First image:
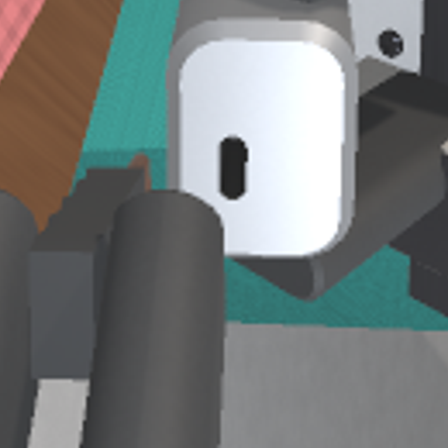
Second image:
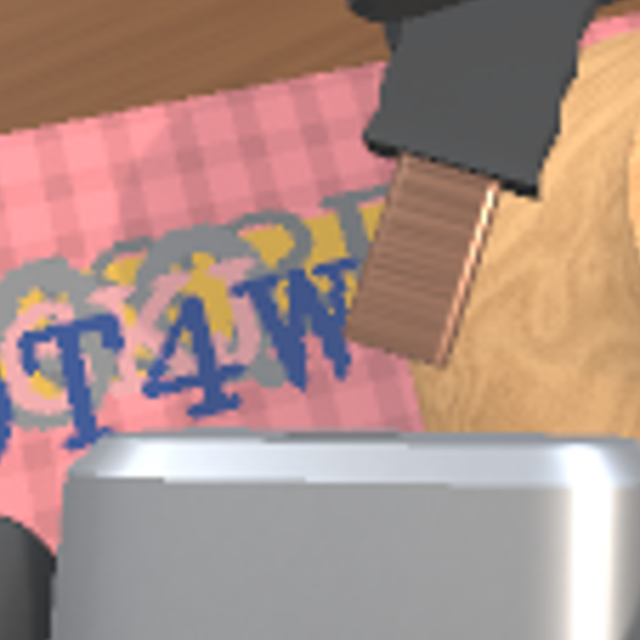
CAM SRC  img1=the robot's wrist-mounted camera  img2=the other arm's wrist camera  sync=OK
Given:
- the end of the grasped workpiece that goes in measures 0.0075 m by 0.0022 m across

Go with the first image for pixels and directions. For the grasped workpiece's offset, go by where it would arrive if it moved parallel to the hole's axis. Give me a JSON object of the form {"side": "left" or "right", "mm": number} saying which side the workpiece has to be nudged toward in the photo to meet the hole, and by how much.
{"side": "right", "mm": 10.6}

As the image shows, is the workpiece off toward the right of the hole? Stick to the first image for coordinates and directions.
No

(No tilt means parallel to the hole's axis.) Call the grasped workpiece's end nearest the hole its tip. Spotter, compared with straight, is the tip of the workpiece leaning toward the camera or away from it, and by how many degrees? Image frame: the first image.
Away from the camera, 14°

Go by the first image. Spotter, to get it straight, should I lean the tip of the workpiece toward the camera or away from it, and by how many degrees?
Toward the camera, 14°

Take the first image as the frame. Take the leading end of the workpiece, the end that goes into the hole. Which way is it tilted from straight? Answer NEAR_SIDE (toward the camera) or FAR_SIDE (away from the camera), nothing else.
FAR_SIDE

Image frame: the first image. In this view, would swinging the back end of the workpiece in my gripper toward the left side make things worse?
Yes

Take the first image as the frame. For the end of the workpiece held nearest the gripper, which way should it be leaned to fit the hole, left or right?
right
